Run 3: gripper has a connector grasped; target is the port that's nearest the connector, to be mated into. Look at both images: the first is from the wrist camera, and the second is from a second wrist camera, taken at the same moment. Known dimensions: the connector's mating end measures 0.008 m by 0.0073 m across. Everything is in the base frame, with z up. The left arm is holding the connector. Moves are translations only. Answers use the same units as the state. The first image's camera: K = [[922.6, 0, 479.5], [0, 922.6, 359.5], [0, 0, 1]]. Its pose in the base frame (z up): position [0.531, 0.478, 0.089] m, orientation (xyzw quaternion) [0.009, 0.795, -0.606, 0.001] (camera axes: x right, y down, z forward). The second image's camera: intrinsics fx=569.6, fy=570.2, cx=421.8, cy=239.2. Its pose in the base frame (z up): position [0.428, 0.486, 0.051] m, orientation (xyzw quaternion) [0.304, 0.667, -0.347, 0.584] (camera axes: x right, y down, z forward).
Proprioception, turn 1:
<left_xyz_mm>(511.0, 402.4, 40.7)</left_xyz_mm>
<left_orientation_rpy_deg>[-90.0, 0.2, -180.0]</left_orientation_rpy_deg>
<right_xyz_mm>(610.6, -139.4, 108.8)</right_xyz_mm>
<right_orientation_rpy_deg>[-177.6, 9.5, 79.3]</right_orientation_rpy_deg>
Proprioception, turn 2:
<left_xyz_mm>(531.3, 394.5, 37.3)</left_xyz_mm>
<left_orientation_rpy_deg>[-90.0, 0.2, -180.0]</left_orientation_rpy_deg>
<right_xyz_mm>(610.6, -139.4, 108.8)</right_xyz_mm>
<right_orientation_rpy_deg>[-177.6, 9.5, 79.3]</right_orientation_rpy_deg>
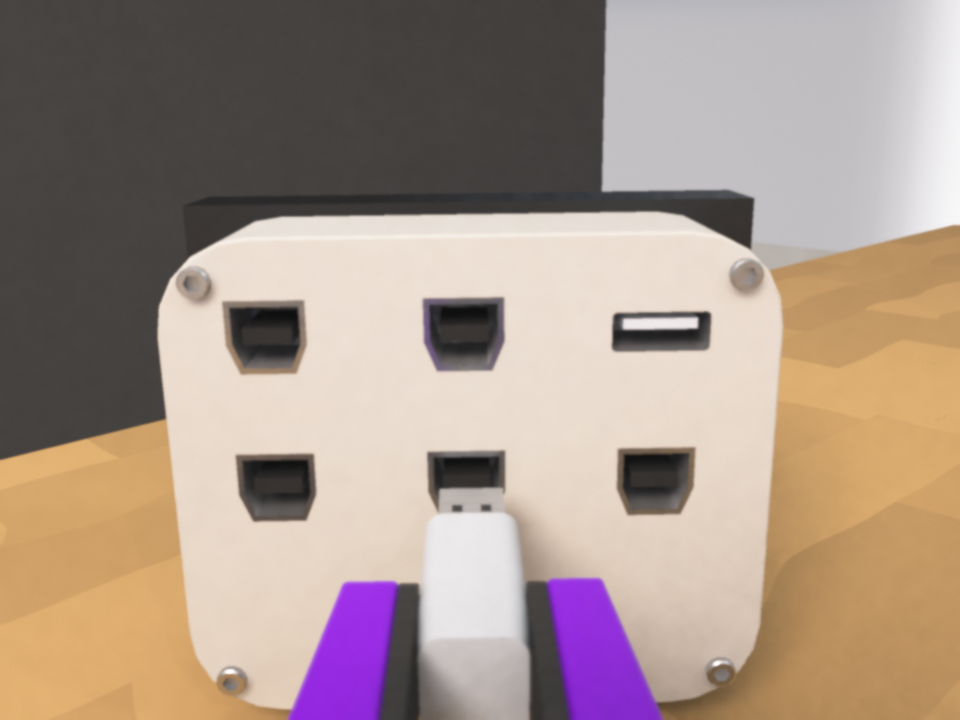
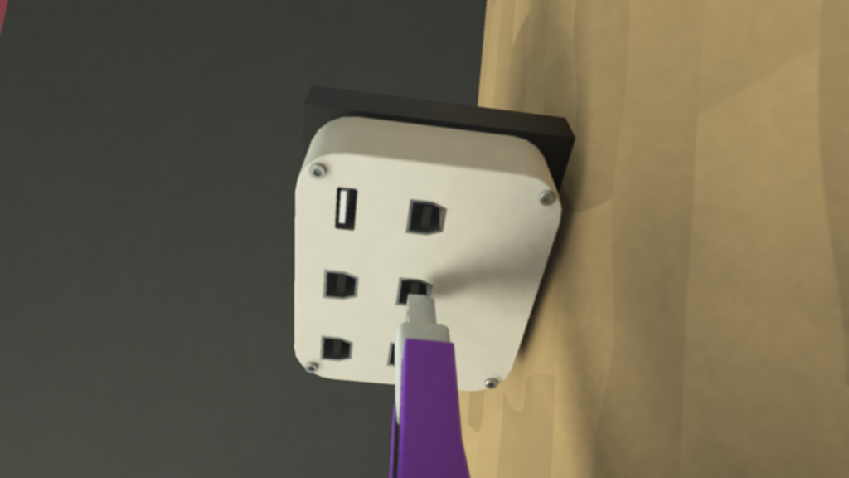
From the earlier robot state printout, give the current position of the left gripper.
(531.3, 394.5, 37.3)

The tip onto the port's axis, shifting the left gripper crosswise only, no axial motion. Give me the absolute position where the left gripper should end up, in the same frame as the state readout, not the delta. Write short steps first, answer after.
Now at (531.3, 394.5, 37.3)
Move by (0.6, 0.0, 1.5)
x: 531.3 + 0.6 = 531.9
y: 394.5 + 0.0 = 394.5
z: 37.3 + 1.5 = 38.8
Answer: (531.9, 394.5, 38.8)

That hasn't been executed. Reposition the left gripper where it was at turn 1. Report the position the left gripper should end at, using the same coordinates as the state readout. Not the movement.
(511.0, 402.4, 40.7)

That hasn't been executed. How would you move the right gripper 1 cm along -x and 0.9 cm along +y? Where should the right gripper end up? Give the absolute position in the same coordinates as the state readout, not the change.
(600.6, -130.4, 108.8)

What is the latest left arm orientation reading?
[-90.0, 0.2, -180.0]
